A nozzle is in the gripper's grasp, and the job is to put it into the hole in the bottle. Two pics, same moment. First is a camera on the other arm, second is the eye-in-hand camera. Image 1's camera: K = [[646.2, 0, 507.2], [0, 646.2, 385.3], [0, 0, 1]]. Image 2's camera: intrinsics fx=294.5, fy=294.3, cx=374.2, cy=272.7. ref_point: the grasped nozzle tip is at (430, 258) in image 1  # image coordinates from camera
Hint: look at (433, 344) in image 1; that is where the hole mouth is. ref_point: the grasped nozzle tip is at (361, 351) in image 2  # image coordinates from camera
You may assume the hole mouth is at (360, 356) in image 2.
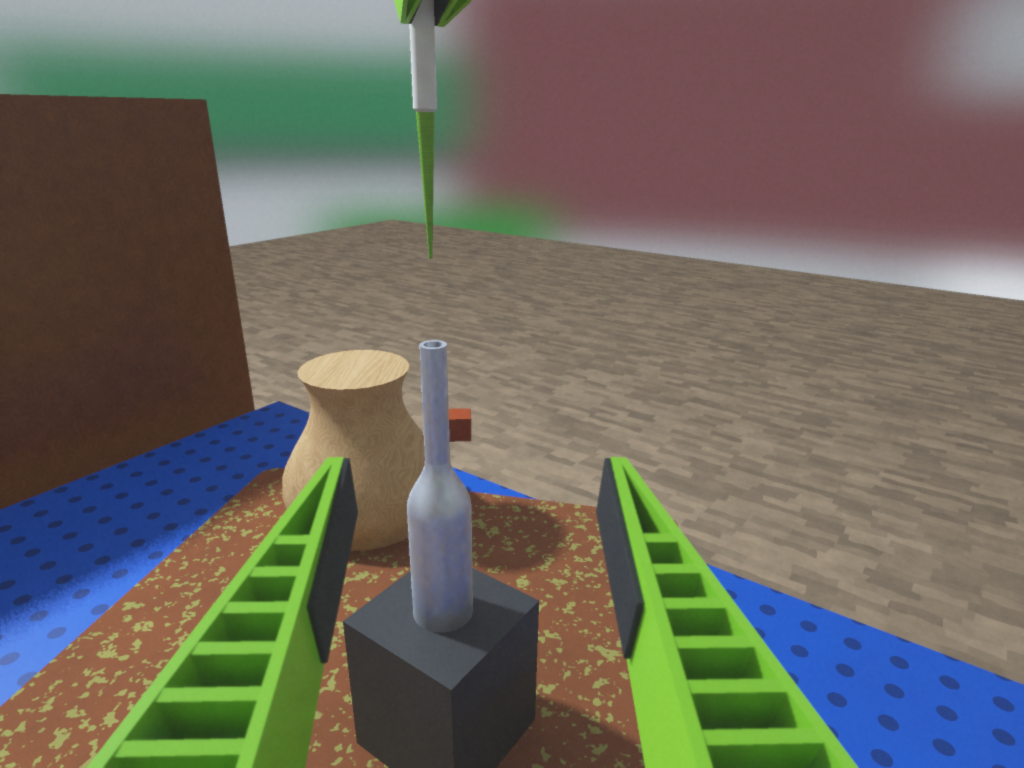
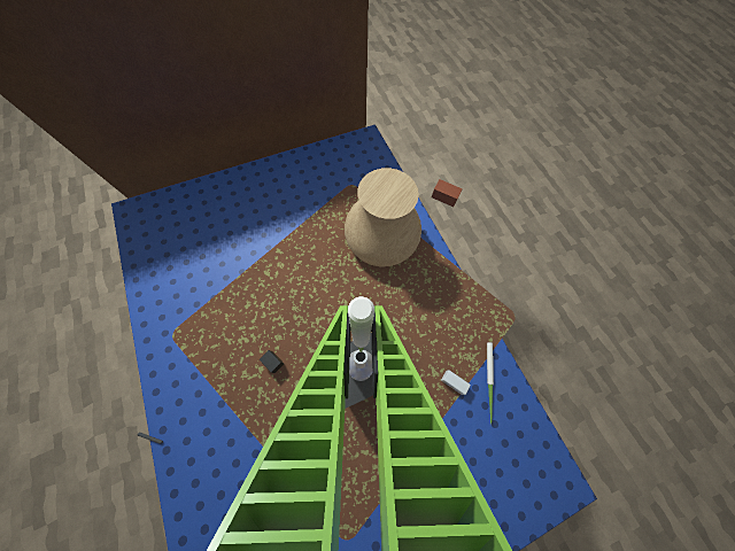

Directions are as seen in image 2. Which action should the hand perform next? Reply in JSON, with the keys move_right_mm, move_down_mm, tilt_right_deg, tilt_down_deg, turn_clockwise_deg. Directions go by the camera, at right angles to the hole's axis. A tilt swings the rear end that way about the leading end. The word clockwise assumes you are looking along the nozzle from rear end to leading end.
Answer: {"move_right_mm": -0.3, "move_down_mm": -0.2, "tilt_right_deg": 0, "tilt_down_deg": 0, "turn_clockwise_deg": 0}
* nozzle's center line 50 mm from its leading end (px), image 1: (425, 119)
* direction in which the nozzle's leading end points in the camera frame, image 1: [-0.01, 0.92, 0.39]
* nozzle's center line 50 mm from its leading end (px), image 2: (361, 340)
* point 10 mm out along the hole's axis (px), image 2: (360, 355)
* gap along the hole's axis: 35 mm
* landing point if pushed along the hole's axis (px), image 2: (361, 356)
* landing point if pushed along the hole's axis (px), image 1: (433, 344)
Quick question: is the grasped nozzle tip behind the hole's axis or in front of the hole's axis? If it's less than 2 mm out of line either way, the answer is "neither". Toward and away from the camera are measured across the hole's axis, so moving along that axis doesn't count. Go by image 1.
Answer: neither
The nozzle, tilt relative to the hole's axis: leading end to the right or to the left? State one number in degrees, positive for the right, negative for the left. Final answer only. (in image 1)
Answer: 0
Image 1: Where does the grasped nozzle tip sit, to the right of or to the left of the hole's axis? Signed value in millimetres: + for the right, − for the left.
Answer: 0
